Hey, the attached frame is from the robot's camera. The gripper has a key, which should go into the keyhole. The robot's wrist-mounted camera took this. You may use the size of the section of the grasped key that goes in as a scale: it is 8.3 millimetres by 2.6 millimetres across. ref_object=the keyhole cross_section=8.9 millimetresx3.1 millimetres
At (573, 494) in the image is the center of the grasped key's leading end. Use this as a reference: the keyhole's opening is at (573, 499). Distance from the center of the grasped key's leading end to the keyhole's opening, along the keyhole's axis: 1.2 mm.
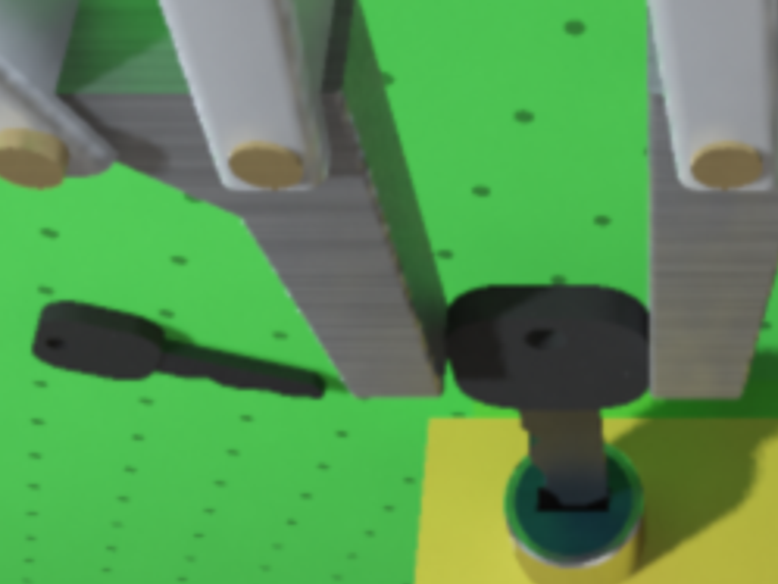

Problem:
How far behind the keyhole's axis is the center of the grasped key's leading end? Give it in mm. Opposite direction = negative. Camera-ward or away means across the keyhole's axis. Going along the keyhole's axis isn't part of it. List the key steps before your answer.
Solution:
Tip at (573, 494), keyhole at (573, 499)
Gap along the axis ≈ 1.2 mm
Pushed straight in, it lands at (573, 498)
Its miss has a component of 1.0 px away from the viewer
Scale that way ≈ 7.72 px/mm
Offset = 1.0 / 7.72 = 0.1 mm
Final answer: 0.1

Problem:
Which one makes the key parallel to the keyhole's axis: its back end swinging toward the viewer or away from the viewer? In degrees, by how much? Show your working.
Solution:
If it were straight, the key would be seen about 22° from end-on
It's seen about 22° from end-on
Its back end leans 22 - 22 = 0°
Final answer: 0°

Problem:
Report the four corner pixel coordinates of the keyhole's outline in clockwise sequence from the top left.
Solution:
(537, 487), (610, 487), (609, 511), (536, 511)

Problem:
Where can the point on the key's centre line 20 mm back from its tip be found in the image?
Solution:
(562, 425)

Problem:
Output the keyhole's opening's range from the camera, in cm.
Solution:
15.8 cm

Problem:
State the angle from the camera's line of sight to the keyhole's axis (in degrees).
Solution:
22

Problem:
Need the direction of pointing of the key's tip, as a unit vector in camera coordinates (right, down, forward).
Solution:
[0.00, 0.46, 0.89]
